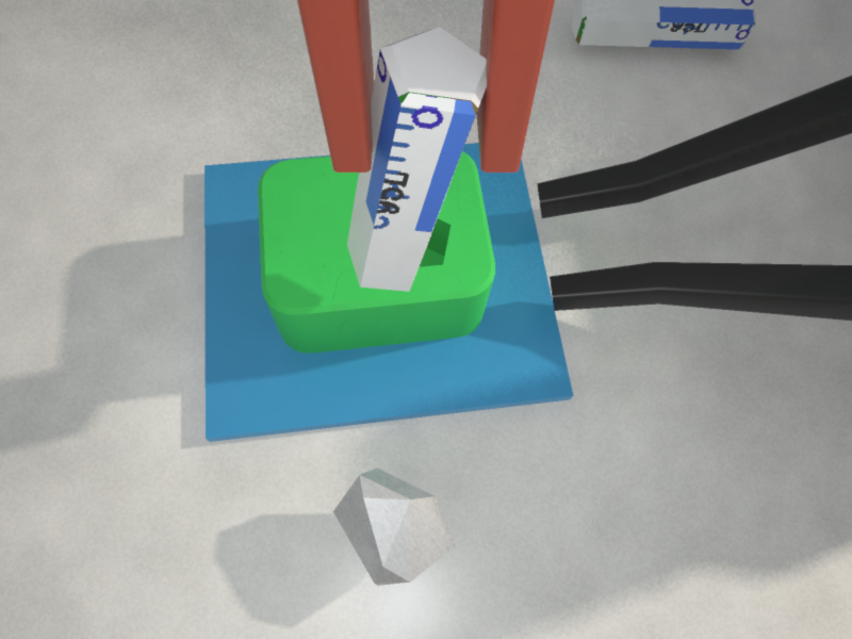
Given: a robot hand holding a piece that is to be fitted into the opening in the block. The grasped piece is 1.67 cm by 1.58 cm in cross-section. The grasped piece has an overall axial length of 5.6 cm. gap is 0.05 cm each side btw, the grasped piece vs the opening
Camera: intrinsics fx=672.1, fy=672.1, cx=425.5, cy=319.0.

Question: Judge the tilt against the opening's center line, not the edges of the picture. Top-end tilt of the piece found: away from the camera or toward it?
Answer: The top end is tilted 2° away from the camera.
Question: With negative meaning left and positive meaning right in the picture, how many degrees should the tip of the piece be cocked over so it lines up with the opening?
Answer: 9°
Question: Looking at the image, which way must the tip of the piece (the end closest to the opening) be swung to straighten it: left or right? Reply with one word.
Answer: right
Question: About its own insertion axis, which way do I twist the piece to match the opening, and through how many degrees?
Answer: Counterclockwise, through 8 degrees.
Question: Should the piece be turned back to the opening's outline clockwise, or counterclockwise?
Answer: counterclockwise
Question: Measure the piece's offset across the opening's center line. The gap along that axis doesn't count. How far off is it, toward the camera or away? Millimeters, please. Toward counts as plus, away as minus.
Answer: +13 mm
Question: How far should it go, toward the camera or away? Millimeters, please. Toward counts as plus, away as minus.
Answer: -13 mm
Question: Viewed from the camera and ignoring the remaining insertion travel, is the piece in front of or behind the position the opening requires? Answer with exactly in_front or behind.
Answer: in_front
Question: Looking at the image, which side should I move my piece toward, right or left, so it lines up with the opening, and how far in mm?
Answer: Right, 7 mm
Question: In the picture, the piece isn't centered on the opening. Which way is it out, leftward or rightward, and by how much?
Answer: Leftward, 7 mm
